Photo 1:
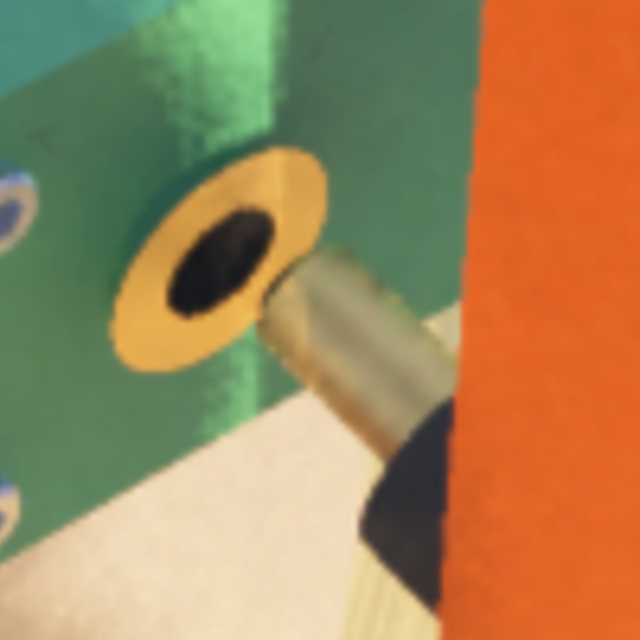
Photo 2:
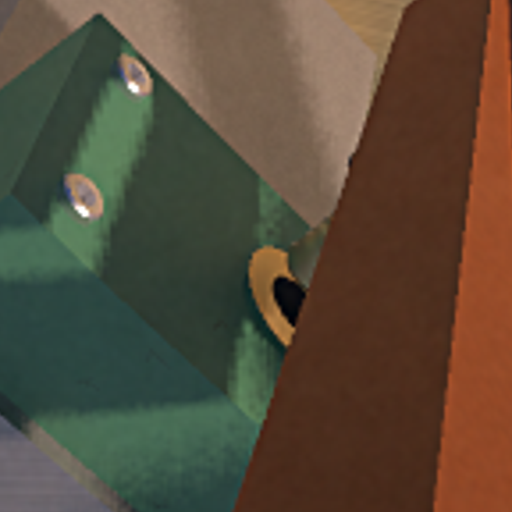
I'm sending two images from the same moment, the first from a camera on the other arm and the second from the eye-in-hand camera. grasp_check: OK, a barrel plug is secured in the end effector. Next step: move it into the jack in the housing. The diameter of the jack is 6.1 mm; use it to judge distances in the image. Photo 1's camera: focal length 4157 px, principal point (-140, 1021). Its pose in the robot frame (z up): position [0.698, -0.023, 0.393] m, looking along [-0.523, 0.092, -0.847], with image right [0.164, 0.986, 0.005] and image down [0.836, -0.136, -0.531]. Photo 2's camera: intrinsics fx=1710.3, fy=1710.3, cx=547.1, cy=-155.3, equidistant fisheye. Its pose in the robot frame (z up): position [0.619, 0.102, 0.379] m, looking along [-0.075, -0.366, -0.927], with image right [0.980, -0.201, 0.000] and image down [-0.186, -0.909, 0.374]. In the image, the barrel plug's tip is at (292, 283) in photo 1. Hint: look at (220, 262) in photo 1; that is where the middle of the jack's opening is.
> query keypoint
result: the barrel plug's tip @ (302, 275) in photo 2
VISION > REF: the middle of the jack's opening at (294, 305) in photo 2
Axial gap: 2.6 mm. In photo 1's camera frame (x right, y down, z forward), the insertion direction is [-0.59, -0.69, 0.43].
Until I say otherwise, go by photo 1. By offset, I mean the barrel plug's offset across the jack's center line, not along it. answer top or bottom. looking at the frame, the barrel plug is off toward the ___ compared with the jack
top
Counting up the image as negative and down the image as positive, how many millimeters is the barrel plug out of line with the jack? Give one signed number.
-2 mm
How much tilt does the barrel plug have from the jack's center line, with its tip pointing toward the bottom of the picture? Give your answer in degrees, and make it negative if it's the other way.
-1
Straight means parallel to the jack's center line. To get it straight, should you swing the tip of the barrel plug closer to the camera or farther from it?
farther
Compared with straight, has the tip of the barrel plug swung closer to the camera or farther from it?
closer
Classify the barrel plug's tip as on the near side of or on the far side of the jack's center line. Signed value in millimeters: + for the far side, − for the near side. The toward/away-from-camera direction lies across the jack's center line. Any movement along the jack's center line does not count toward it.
1
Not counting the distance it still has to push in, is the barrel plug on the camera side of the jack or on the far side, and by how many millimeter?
On the far side, 1 mm.
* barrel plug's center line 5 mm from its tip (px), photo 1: (367, 358)
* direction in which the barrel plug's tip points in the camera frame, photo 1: [-0.62, -0.71, 0.34]
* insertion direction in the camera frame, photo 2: [-0.79, 0.57, 0.23]
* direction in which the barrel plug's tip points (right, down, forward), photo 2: [-0.76, 0.63, 0.16]
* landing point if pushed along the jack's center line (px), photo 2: (280, 289)
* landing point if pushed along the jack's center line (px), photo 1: (254, 246)
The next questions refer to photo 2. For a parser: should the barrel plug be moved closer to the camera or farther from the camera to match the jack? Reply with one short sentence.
It should be moved farther from the camera.
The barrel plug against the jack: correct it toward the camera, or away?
away
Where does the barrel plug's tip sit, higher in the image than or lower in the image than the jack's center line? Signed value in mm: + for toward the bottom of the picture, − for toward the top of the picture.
-2
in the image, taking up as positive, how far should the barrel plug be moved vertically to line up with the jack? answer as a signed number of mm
-2 mm
